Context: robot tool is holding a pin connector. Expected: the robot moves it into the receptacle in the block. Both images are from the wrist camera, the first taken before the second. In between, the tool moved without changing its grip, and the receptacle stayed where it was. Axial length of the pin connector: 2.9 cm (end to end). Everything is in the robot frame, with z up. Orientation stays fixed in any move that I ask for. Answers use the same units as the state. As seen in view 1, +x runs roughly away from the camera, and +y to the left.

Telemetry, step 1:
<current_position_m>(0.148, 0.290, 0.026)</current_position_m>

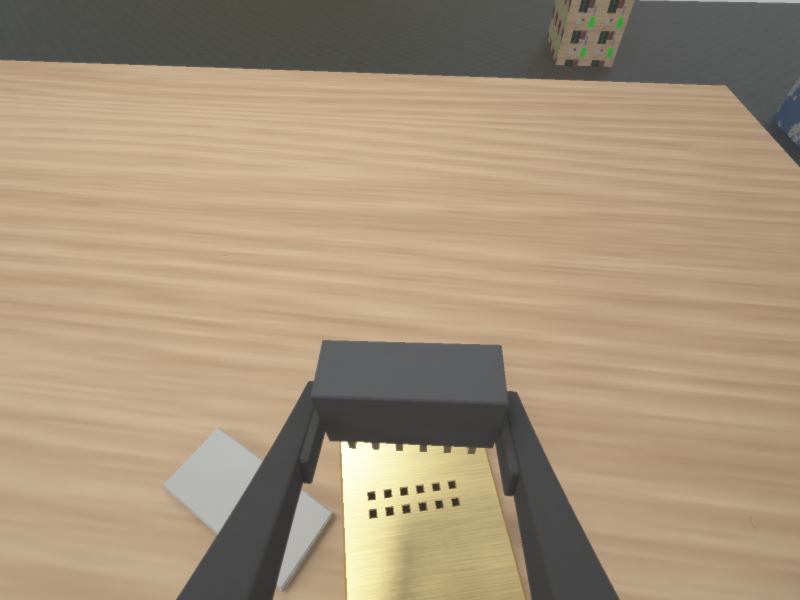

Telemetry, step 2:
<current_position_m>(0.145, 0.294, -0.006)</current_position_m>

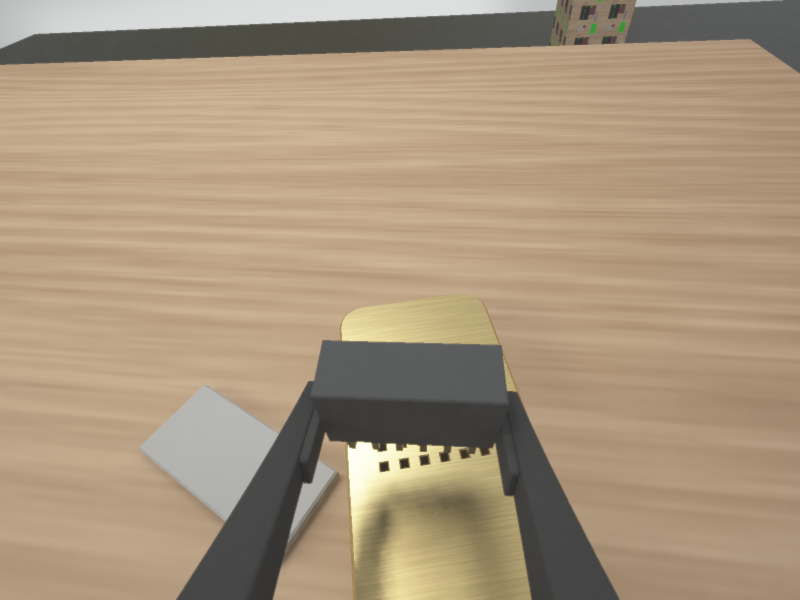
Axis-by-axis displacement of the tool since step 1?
(-0.003, 0.004, -0.032)
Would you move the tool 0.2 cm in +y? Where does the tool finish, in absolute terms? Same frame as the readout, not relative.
(0.145, 0.296, -0.006)
